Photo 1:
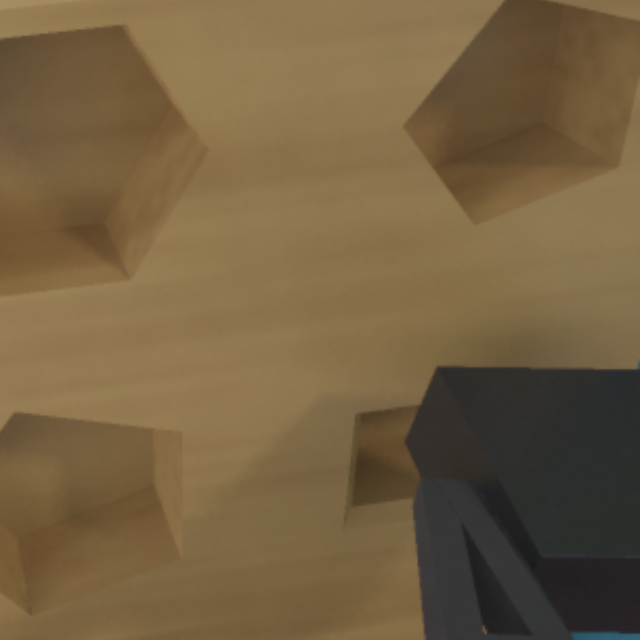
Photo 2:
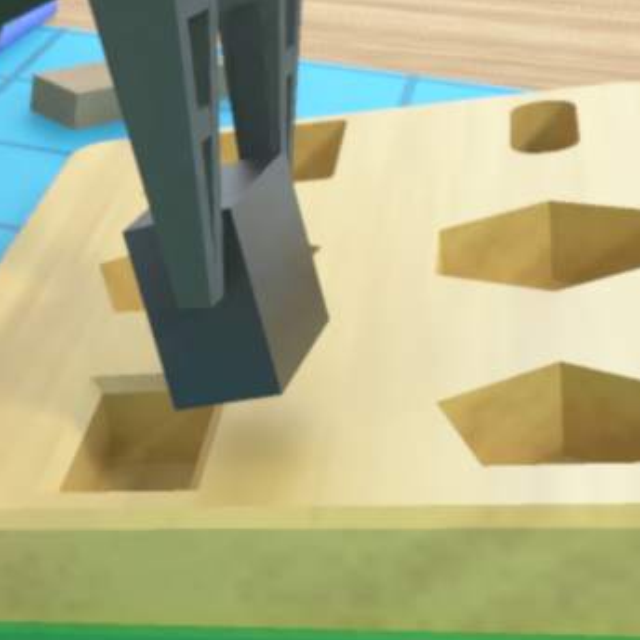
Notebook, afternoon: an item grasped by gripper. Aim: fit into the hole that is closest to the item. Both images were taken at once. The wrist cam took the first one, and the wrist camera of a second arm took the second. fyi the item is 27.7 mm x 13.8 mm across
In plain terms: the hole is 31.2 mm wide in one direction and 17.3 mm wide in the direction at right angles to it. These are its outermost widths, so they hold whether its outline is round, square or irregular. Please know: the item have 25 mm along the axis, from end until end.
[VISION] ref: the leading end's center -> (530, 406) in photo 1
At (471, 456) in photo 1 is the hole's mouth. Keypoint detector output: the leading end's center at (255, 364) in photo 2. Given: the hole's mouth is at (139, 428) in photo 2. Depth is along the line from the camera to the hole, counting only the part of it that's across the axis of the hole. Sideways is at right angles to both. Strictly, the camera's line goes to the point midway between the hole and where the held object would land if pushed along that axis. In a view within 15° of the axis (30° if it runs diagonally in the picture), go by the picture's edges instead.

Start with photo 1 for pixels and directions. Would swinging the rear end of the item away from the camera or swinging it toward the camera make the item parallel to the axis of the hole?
toward
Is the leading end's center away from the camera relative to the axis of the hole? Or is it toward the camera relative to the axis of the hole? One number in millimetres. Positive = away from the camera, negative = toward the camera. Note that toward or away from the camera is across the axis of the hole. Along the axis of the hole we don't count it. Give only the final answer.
-13.1
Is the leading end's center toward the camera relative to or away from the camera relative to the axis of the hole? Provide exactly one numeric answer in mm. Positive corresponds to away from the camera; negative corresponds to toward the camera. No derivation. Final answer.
-13.1
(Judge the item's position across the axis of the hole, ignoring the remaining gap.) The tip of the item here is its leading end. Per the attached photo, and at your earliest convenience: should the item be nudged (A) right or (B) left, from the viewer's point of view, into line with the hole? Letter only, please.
B
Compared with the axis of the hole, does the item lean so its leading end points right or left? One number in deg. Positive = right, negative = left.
+11
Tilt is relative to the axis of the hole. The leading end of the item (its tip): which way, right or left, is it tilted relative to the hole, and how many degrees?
Right, 11°
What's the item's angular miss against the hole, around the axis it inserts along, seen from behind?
6 degrees clockwise
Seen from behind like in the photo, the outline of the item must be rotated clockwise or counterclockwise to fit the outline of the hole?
counterclockwise
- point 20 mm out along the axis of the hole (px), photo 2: (118, 297)
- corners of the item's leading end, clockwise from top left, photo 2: (231, 337), (330, 320), (282, 395), (174, 411)
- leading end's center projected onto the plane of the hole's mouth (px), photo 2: (262, 424)
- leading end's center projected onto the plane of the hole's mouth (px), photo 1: (487, 360)
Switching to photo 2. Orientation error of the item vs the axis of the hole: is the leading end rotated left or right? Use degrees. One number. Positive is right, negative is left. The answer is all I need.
+8
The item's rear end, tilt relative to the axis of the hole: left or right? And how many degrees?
8° left
